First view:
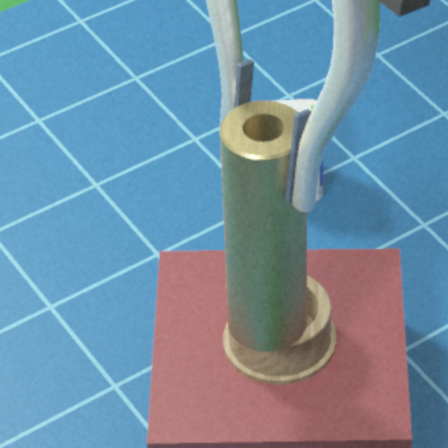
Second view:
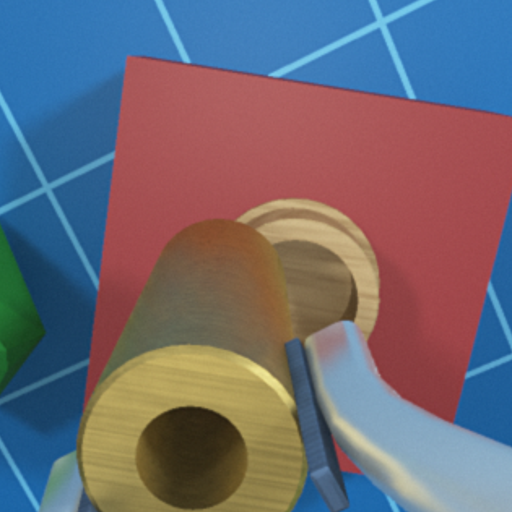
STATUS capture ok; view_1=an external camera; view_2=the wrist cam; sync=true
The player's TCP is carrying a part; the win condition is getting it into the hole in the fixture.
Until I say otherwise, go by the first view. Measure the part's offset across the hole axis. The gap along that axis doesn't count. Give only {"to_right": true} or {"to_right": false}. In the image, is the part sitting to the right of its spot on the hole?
{"to_right": false}

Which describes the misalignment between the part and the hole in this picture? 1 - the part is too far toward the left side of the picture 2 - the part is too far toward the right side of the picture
1

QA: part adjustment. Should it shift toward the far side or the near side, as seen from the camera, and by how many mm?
Far side, 17 mm
